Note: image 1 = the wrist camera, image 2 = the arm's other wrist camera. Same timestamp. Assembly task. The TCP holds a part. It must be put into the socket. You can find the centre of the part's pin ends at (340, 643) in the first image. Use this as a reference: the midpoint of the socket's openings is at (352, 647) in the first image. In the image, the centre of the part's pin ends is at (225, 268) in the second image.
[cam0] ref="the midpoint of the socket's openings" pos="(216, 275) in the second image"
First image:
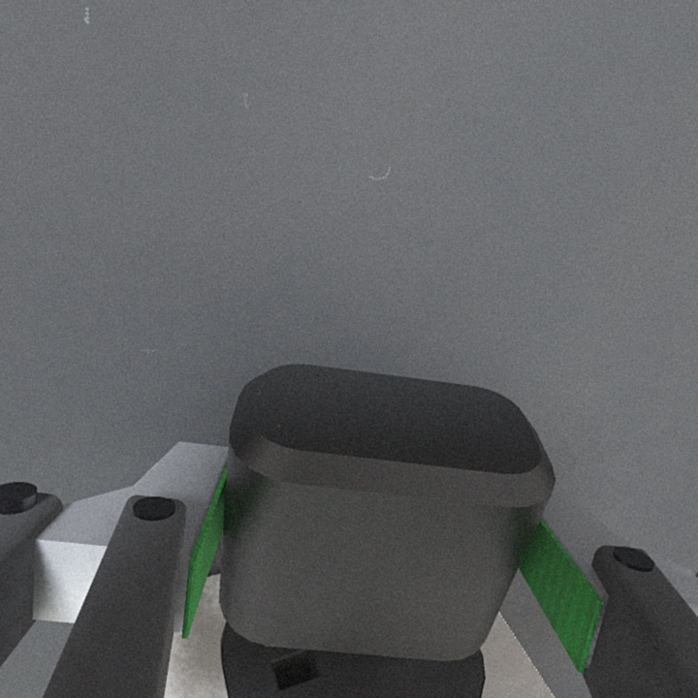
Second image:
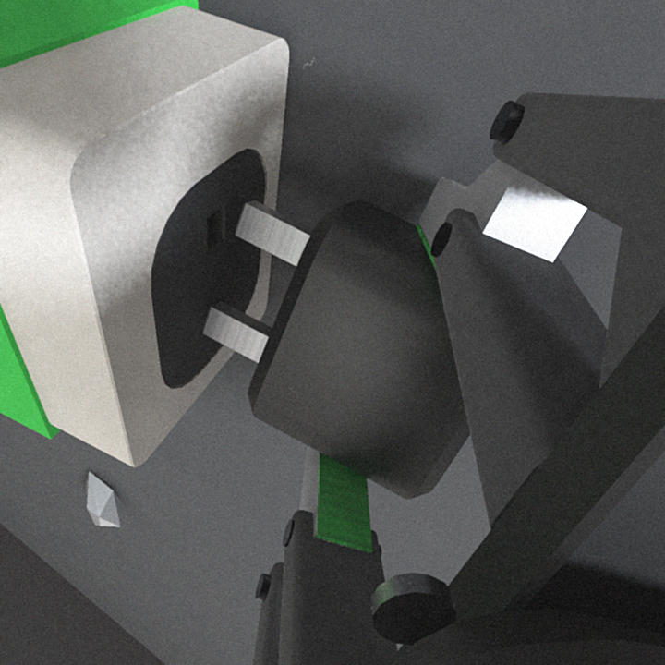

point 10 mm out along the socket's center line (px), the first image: (355, 616)
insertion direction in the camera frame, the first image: [-0.06, 0.85, 0.53]
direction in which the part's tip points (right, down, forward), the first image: [-0.16, 0.86, 0.48]
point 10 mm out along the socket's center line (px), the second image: (261, 295)
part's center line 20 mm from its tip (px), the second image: (317, 315)
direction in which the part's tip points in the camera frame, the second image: [-0.88, -0.46, 0.10]
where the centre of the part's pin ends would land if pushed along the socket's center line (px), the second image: (218, 265)
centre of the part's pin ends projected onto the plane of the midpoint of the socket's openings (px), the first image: (340, 648)

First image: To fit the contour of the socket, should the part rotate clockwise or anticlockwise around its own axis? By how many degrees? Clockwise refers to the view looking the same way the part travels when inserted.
21° anticlockwise

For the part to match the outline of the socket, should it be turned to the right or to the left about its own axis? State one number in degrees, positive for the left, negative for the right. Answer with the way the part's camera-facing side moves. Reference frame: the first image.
-21

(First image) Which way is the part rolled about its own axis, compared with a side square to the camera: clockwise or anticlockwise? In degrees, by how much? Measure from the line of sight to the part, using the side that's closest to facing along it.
13° anticlockwise

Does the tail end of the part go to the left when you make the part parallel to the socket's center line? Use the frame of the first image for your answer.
yes

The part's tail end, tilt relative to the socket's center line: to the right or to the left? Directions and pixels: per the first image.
right

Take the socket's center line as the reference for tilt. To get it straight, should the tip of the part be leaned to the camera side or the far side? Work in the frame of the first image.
Lean it 3° to the far side.
